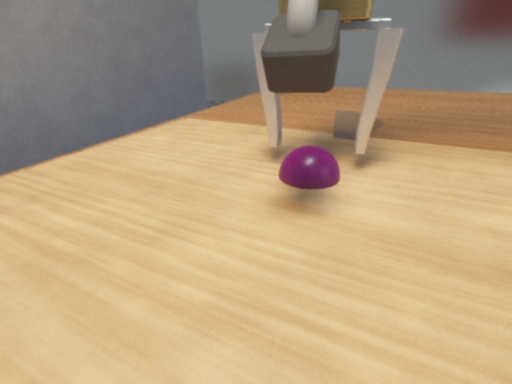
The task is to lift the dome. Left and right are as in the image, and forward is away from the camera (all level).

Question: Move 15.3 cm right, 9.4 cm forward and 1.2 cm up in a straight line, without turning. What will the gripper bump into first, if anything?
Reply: The solid steel wedge
